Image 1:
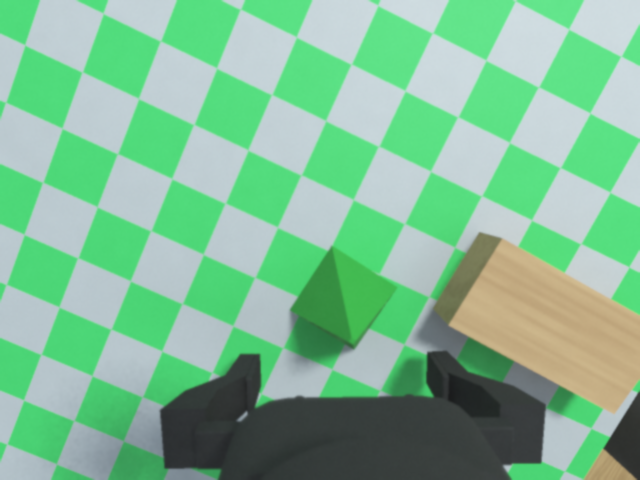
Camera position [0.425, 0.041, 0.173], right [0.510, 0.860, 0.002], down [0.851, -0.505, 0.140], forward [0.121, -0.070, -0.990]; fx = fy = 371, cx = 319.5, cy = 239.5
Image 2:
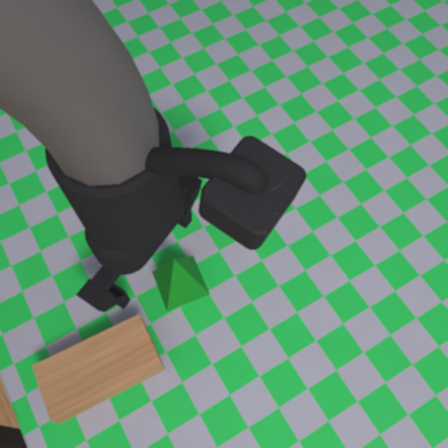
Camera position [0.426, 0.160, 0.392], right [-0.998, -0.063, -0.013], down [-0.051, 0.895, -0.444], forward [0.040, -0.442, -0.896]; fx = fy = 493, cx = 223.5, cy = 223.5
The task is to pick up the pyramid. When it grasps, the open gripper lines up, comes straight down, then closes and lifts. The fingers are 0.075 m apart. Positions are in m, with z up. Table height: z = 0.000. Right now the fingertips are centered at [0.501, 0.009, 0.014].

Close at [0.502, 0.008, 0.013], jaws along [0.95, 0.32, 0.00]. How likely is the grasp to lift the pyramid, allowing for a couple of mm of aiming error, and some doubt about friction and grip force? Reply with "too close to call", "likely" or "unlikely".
unlikely
